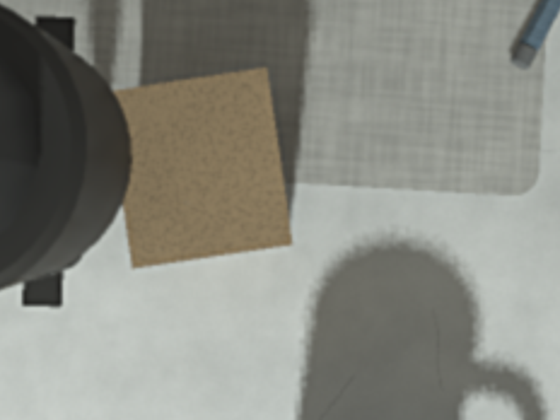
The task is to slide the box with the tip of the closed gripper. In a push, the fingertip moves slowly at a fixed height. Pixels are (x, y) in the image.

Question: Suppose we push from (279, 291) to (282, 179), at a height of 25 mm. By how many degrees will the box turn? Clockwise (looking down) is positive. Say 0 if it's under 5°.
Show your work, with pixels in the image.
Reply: In the image, it goes mostly up.
The center of mass is at (207, 170).
The push's line passes right of the center of mass.
Pushing up, right of the center of mass, turns it counterclockwise.
Answer: -43
